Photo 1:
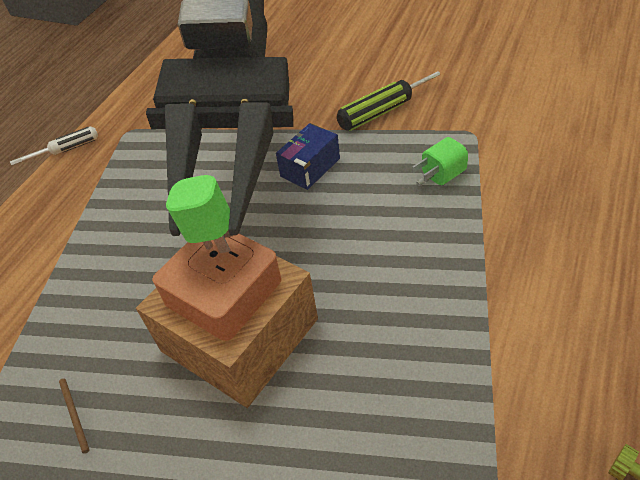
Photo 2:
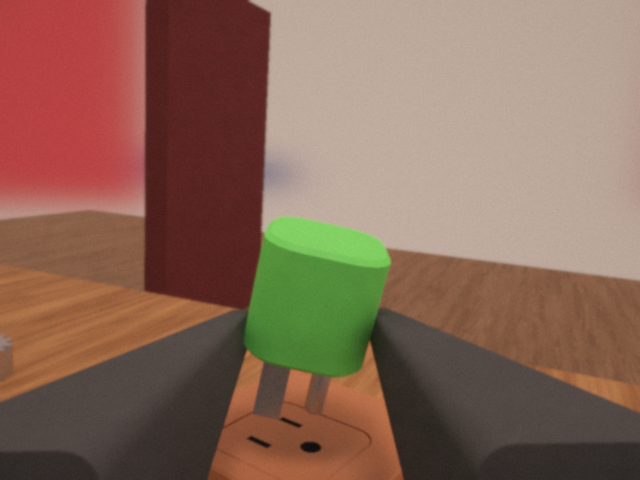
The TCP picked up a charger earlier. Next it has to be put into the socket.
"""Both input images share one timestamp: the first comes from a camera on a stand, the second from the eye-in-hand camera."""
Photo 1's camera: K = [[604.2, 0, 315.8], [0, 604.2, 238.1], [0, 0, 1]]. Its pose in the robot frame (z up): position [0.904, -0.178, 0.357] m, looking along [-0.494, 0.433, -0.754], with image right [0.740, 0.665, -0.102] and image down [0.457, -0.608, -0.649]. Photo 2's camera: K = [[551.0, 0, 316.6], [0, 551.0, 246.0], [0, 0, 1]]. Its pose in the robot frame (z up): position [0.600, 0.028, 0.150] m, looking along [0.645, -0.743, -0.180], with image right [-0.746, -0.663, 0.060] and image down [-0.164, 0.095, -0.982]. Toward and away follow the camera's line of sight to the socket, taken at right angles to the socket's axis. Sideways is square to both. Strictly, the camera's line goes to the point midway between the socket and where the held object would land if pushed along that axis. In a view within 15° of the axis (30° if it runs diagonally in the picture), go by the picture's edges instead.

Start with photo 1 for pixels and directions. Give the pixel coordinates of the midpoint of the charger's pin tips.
(219, 245)
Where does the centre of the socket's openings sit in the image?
(220, 257)
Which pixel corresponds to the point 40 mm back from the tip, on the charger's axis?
(192, 195)
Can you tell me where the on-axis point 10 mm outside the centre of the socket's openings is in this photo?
(217, 247)
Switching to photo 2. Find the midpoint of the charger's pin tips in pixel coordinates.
(289, 405)
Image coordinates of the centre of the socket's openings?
(291, 438)
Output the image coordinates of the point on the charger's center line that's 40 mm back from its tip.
(325, 250)
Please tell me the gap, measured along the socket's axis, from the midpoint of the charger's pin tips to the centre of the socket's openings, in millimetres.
10 mm
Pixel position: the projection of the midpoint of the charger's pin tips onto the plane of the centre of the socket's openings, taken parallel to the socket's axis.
(287, 441)
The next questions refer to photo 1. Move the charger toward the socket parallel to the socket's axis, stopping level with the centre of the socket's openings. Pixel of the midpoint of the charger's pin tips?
(222, 255)
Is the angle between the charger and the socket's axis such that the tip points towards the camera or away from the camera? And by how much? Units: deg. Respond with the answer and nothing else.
towards, 8°
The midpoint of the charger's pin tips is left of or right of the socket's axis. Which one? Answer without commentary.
right
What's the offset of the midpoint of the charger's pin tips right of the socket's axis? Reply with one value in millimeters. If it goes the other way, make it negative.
1
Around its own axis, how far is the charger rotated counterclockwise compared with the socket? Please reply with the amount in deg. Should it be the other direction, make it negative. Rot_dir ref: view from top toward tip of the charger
35
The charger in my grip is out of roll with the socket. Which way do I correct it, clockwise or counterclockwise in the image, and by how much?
Clockwise, by 35°.
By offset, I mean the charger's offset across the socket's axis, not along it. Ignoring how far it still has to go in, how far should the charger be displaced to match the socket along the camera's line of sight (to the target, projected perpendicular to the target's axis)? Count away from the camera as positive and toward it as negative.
-1 mm
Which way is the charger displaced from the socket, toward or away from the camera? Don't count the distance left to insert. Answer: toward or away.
away
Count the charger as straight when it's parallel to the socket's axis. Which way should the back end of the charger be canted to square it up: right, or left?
It should be canted right.
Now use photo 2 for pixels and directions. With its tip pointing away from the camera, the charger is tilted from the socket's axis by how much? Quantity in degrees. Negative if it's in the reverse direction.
5
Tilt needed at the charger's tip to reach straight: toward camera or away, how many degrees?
Toward, 5°
